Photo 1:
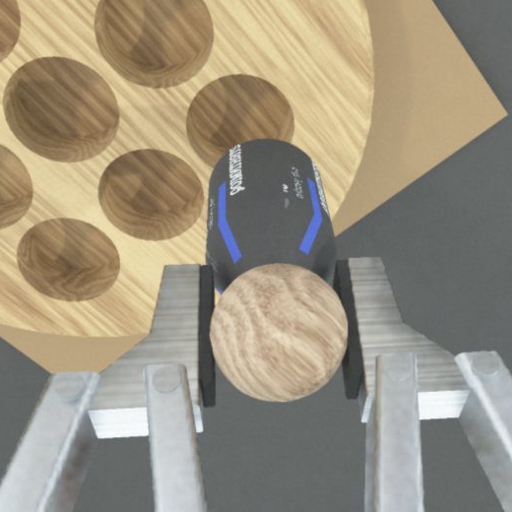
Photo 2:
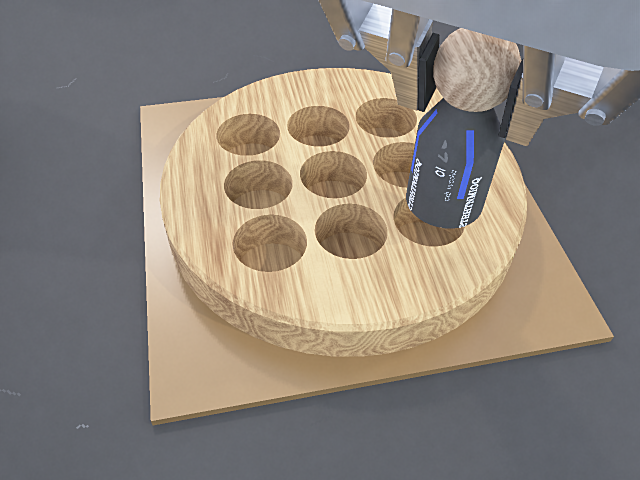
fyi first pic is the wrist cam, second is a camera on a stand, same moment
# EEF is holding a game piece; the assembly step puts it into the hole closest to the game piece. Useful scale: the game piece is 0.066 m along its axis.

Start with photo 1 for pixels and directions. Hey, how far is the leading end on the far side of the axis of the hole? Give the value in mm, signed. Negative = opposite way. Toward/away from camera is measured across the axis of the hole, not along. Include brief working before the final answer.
Photo 1: leading end at (265, 190), hole at (240, 126)
Photo 2: leading end at (444, 200), hole at (429, 218)
Let g be the gap along the axis, d the offset away from photo 1's camera, and s the offset to the right in photo 1
s ≈ 4.9 mm
In photo 1 it looks 14.9 mm out along the axis: 0.38 g + 0.92 d - 0.03 s = 14.9
In photo 2 it looks 7.3 mm out along the axis: 0.68 g - 0.72 d - 0.12 s = 7.3
Solving: g = 20.1 mm, d = 8.0 mm
So: 8.0
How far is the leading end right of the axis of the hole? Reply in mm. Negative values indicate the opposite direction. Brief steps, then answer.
Leading end at (265, 190), hole at (240, 126)
Gap along the axis ≈ 20.1 mm
Pushed straight in, it lands at (262, 154)
Its miss has a component of 19.4 px right
Scale that way ≈ 3.92 px/mm
Offset = 19.4 / 3.92 = 4.9 mm
So: 4.9
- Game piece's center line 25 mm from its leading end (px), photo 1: (270, 245)
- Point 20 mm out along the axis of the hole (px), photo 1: (242, 160)
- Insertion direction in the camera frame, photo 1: [-0.11, -0.52, 0.84]
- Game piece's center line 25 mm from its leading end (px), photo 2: (457, 146)
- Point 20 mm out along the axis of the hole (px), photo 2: (437, 181)
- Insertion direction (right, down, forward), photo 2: [-0.02, 0.64, 0.77]
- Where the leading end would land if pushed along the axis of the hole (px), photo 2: (435, 237)
